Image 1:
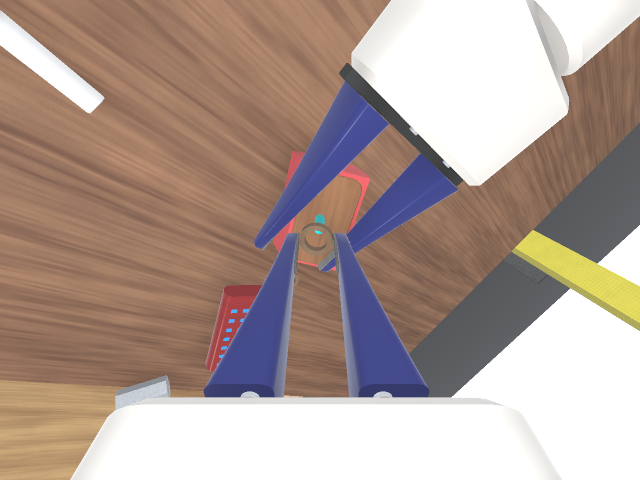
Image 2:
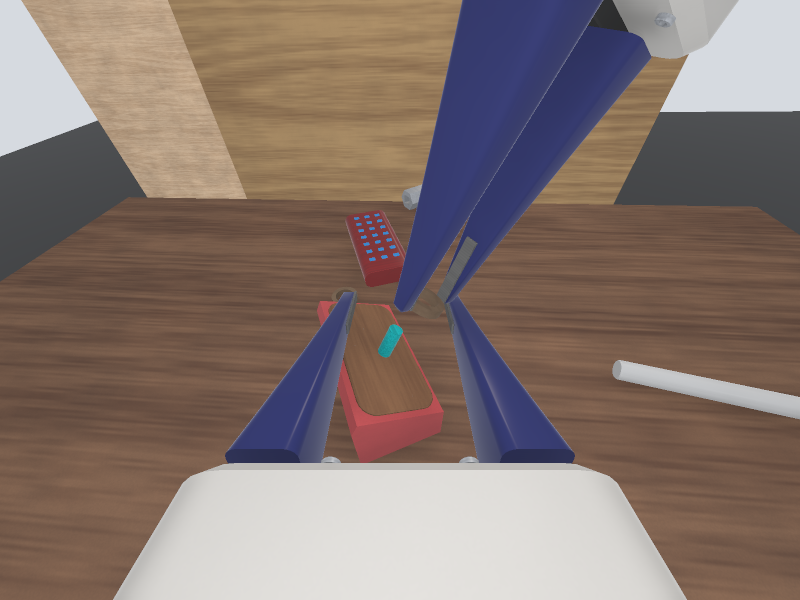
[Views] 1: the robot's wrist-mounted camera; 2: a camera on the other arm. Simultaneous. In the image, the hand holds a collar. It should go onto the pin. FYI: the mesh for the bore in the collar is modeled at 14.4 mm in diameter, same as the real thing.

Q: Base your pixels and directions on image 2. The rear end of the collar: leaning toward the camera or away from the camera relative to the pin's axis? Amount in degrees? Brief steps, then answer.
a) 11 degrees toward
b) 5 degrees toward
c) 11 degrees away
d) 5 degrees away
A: Leading end at x=420, y=304
10 mm back along its center line: x=430, y=288
If it were straight, that would be at x=429, y=288
The difference has a component of 0.9 px away from the camera
At about 0.99 px/mm, that's 0.9 / 0.99 = 0.9 mm
Its rear end leans asin(0.9 / 10) = 5° that way, so its leading end points toward the camera
=> d
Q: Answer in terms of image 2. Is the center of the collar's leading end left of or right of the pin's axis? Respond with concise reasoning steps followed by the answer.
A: Leading end at x=420, y=304, pin at x=396, y=329
Gap along the axis ≈ 21.1 mm
Pushed straight on, it lands at x=403, y=335
Its miss has a component of 9.0 px right
Scale that way ≈ 1.92 px/mm
Offset = 9.0 / 1.92 = 4.7 mm
=> Right
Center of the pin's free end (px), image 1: x=319, y=229
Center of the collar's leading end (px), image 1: x=316, y=237
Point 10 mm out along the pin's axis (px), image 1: x=319, y=235
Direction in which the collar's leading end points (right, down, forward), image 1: [0.13, -0.48, 0.87]
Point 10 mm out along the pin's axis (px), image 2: x=403, y=315
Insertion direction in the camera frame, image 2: [-0.38, 0.76, 0.53]
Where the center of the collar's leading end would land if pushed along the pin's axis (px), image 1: x=317, y=223
